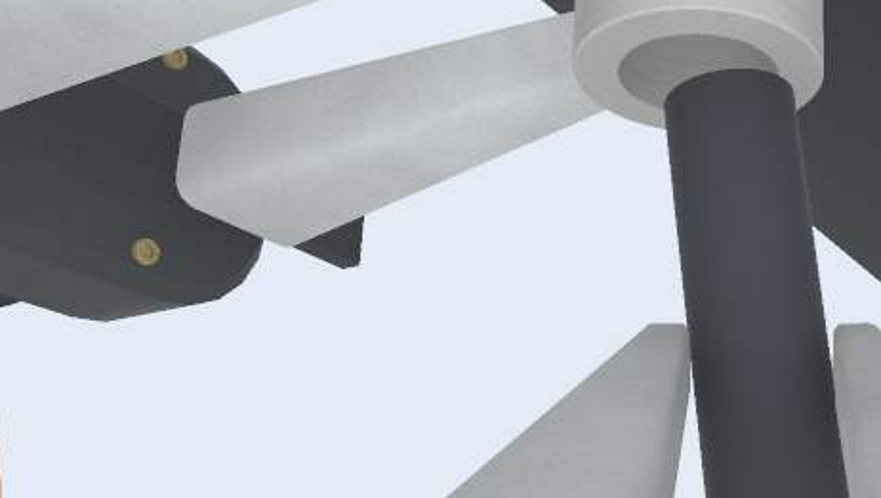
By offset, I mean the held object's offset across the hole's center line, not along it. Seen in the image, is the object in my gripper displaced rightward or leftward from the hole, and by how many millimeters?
Rightward, 4.2 mm
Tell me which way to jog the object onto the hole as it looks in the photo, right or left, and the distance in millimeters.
Left, 4.2 millimeters
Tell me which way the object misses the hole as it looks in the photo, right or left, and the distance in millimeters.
Right, 4.2 millimeters
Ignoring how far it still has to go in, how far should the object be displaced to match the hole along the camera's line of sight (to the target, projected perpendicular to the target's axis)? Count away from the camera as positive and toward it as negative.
-4.7 mm
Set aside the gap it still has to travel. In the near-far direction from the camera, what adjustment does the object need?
Move it nearer the camera.
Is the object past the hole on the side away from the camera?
Yes
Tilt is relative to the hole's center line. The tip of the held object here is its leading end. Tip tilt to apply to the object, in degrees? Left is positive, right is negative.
-7°
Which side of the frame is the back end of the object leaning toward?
Right
